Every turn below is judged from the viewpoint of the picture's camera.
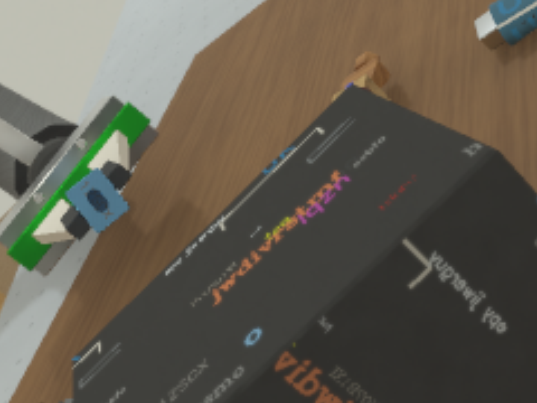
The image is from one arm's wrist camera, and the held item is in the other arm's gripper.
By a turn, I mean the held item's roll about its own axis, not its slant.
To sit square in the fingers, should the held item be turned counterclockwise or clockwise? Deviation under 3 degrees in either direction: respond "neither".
Counterclockwise
